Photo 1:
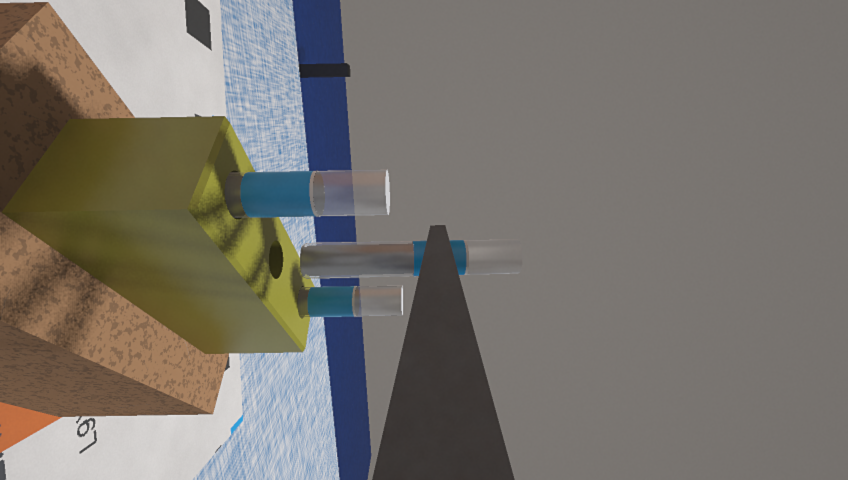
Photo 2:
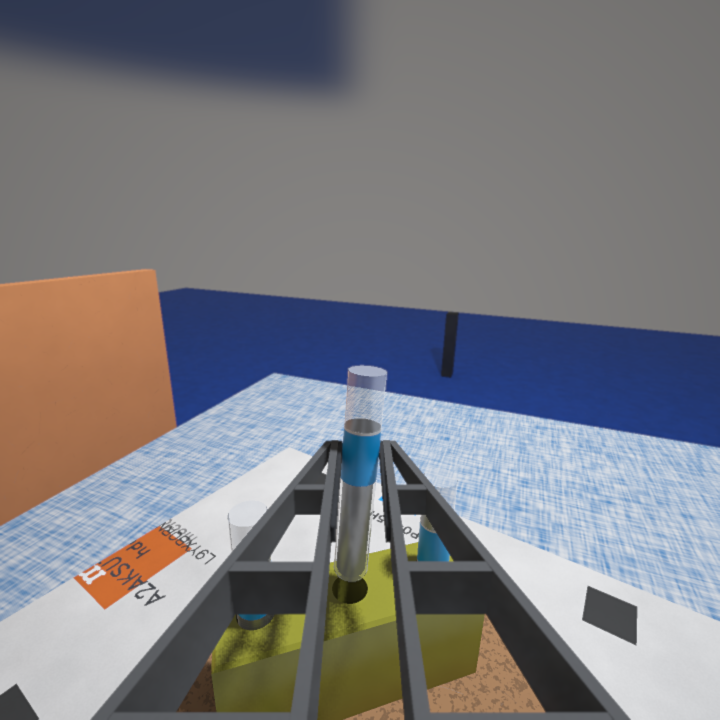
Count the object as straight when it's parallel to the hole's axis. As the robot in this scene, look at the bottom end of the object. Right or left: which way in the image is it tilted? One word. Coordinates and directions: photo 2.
left
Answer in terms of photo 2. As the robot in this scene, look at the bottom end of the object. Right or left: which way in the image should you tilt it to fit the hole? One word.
right
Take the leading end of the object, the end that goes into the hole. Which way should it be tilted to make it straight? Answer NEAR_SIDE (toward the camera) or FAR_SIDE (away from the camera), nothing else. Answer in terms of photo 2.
FAR_SIDE
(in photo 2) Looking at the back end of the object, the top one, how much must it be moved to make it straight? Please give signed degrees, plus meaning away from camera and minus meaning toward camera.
-4°
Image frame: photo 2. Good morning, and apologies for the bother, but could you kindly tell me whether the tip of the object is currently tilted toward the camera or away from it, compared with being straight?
Toward
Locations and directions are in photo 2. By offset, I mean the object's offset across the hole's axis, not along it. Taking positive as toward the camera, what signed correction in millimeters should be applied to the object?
-1 mm
